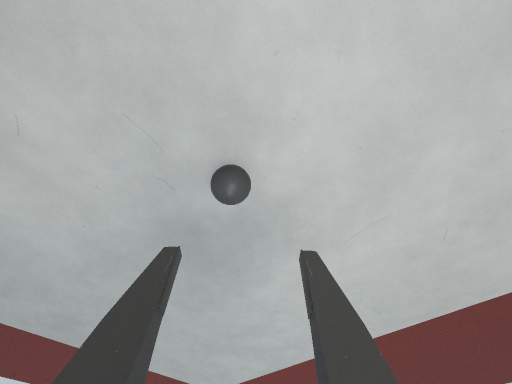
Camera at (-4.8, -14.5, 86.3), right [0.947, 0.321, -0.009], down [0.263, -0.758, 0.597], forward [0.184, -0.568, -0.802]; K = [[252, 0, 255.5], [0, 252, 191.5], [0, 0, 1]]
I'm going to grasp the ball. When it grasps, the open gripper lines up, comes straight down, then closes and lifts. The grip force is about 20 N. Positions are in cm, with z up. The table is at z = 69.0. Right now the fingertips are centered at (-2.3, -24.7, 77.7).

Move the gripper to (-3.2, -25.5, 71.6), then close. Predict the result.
It slips out of the fingers as they lift.
